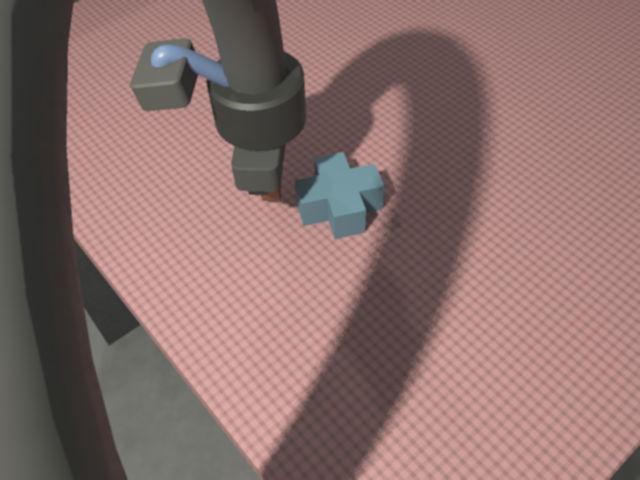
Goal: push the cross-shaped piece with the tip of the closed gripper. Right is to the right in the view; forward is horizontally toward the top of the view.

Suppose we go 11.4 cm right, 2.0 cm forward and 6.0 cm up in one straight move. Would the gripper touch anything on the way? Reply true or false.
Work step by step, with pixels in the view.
Path of the gripper's tip: (272, 198) to (401, 131)
Height above the table: 0.9 cm to 6.8 cm
After 1.6 cm, a finger hits the cross-shaped piece at (294, 180).
Answer: true
